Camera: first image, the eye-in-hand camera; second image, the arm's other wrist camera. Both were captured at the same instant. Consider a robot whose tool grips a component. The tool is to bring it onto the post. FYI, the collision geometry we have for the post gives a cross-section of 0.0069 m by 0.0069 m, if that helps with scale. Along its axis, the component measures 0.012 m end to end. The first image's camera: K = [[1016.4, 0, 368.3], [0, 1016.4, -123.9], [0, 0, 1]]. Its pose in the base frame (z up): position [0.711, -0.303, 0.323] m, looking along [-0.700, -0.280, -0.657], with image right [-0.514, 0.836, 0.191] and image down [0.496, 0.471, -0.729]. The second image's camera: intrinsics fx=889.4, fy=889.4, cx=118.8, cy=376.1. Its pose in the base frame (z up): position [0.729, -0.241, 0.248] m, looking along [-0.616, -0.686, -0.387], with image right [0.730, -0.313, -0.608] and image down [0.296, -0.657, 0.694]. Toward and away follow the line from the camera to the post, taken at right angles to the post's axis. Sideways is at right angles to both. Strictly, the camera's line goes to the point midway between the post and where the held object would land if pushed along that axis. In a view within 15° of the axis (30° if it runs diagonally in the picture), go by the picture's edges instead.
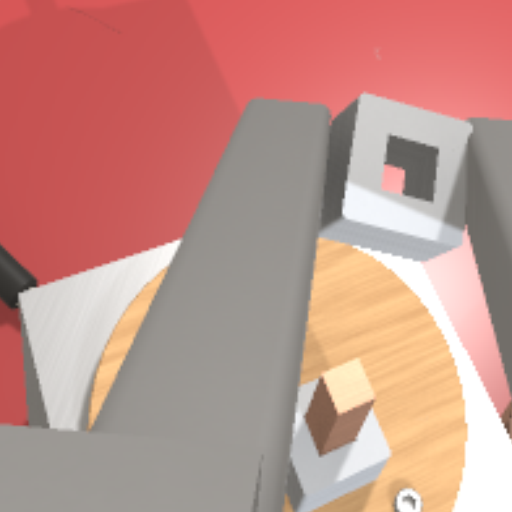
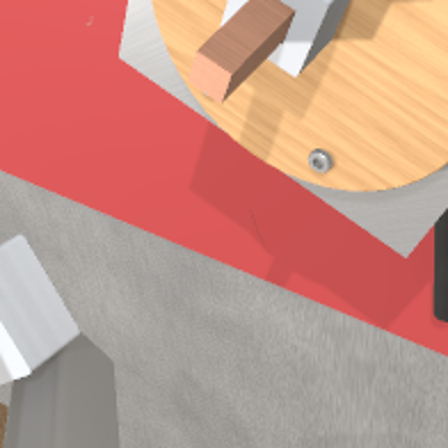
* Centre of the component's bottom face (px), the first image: (378, 189)
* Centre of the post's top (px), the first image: (348, 385)
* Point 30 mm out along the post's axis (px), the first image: (385, 303)
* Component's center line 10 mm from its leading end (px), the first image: (405, 171)
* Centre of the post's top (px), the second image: (209, 77)
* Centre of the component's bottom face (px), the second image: (19, 298)
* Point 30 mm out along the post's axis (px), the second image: (94, 191)
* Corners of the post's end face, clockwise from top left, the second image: (196, 50), (231, 74), (221, 104), (187, 80)
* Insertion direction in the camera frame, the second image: [0.61, -0.69, 0.39]
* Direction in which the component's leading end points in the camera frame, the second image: [0.57, -0.50, 0.65]
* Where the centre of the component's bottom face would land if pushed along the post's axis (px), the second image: (198, 117)
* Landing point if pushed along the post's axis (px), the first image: (324, 333)
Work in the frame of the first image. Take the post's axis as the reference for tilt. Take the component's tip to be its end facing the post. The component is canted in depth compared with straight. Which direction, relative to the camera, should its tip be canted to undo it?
Toward the camera
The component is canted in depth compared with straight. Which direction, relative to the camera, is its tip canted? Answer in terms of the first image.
Away from the camera
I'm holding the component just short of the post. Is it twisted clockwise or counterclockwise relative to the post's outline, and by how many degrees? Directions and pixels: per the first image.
Clockwise, 29.8 degrees.
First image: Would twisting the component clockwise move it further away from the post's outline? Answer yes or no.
Yes
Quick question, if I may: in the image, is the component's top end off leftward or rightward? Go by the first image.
It is off 15.5° rightward.
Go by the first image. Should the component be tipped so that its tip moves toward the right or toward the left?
Its tip should move toward the right.
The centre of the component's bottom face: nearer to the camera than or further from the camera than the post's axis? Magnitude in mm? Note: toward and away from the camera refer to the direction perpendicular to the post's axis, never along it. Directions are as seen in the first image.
Further, 6.1 mm
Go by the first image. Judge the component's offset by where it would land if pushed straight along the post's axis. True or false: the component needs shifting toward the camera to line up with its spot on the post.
True
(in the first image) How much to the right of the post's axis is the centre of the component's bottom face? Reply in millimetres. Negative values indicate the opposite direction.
-7.1
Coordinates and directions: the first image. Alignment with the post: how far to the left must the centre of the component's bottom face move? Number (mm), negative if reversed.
-7.1
